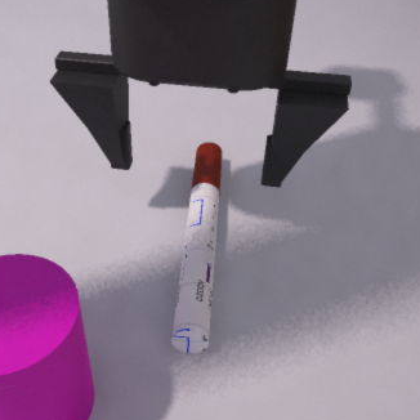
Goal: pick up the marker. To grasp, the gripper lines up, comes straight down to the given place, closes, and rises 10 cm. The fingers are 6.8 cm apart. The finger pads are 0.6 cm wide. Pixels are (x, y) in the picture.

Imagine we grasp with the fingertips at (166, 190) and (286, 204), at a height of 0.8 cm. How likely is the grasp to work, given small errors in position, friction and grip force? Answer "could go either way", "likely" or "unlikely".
likely
